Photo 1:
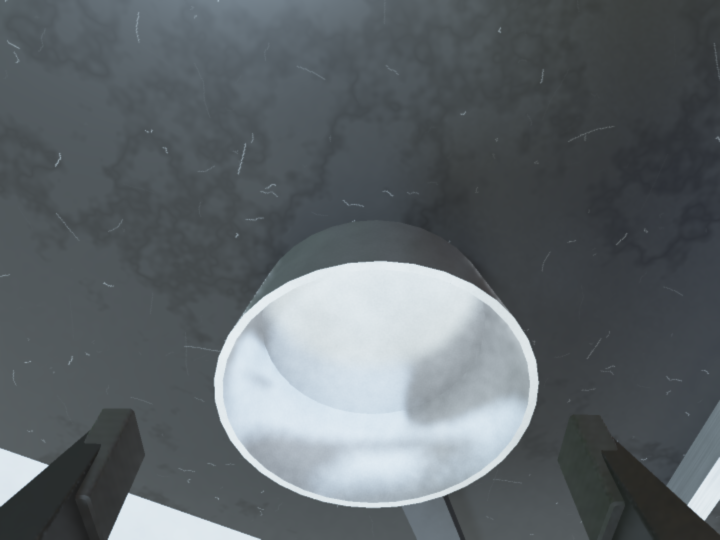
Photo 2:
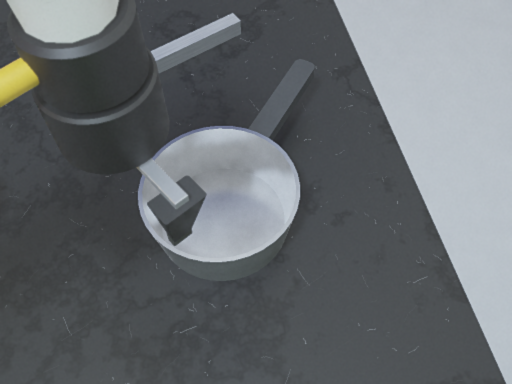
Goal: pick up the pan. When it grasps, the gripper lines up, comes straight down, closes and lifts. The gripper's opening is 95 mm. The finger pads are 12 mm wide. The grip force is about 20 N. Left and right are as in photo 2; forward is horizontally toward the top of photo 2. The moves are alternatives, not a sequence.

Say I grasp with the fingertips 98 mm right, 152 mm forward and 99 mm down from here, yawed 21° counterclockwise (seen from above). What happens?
It swings in the fingers, since they grip too far from its center of mass.

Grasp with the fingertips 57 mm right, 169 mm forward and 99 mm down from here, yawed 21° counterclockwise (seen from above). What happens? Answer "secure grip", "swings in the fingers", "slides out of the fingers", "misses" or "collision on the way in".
collision on the way in
